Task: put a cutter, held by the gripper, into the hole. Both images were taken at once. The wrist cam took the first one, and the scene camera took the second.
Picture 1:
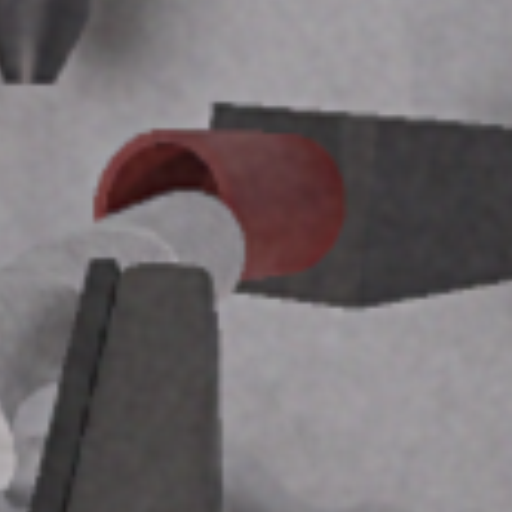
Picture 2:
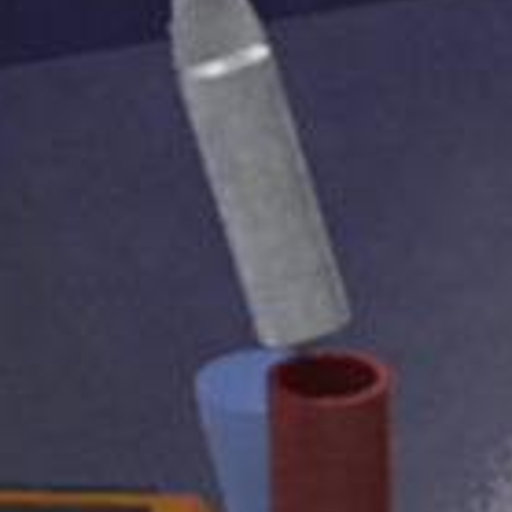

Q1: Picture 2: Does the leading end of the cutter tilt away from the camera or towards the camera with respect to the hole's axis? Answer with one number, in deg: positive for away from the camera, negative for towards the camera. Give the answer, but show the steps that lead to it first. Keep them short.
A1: If it were straight, the cutter would be seen about 65° from end-on
It's seen about 76° from end-on
Its rear end leans 76 - 65 = 11° away from the camera, so its leading end points towards the camera
Answer: -11
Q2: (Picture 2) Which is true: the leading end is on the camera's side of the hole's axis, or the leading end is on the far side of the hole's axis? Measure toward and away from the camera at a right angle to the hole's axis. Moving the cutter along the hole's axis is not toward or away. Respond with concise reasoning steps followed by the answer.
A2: Picture 2: leading end at (308, 336), hole at (327, 376)
Picture 1: leading end at (186, 252), hole at (162, 208)
Let g be the gap along the axis, d the offset away from picture 2's camera, and s the offset to the right in picture 2
s ≈ -2.5 mm
In picture 2 it looks 5.5 mm out along the axis: 0.9 g + 0.44 d = 5.5
In picture 1 it looks 4.6 mm across the axis (down is positive): 0.93 d + 0.37 s = 4.6
Solving: g = 3.2 mm, d = 5.9 mm
Answer: far side
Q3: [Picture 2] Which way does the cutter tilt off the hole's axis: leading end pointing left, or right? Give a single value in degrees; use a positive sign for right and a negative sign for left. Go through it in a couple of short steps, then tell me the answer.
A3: Leading end at (308, 336)
30 mm back along its center line: (243, 125)
If it were straight, that would be at (302, 129)
The difference has a component of 59.4 px left
At about 7.54 px/mm, that's 59.4 / 7.54 = 7.9 mm
Its rear end leans asin(7.9 / 30) = 15° that way, so its leading end points right
Answer: 15
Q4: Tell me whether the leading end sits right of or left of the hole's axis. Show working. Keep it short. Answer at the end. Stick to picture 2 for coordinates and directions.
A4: Leading end at (308, 336), hole at (327, 376)
Gap along the axis ≈ 3.2 mm
Pushed straight in, it lands at (308, 358)
Its miss has a component of 18.2 px left
Scale that way ≈ 7.35 px/mm
Offset = 18.2 / 7.35 = 2.5 mm
Answer: left
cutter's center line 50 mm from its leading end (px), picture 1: (81, 314)
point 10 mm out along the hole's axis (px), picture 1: (116, 210)
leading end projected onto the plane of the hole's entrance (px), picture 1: (200, 251)
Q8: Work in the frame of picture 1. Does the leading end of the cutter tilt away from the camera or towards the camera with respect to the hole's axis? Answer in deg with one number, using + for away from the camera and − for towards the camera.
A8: 18
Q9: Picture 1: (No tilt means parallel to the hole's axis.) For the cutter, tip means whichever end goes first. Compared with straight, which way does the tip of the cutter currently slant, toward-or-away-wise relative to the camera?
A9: Away from the camera
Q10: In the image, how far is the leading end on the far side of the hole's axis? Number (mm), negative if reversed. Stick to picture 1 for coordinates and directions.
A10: -4.4
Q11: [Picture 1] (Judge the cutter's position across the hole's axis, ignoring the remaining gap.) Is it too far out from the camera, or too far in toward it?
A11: Too far in toward the camera, 4.4 mm.
